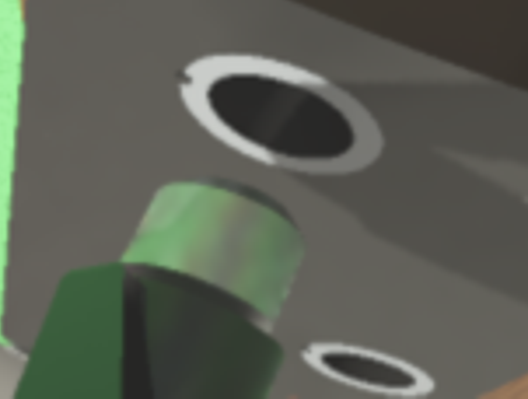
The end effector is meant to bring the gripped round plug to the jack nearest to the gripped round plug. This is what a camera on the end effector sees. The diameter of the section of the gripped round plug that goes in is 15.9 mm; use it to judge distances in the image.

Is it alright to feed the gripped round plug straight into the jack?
Yes. It's lined up and straight, so guide it straight in.
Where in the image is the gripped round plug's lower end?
(239, 204)
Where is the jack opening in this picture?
(279, 118)
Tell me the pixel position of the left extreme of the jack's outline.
(207, 89)
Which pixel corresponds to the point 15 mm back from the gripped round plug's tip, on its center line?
(178, 330)
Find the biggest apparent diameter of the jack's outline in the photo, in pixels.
155 px
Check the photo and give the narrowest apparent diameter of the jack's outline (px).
72 px
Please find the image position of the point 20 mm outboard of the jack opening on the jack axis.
(204, 277)
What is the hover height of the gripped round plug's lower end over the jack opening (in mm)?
11.2 mm
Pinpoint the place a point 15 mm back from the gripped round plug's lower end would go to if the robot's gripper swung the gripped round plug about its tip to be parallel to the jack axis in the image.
(177, 330)
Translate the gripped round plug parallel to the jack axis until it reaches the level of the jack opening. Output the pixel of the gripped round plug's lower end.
(279, 118)
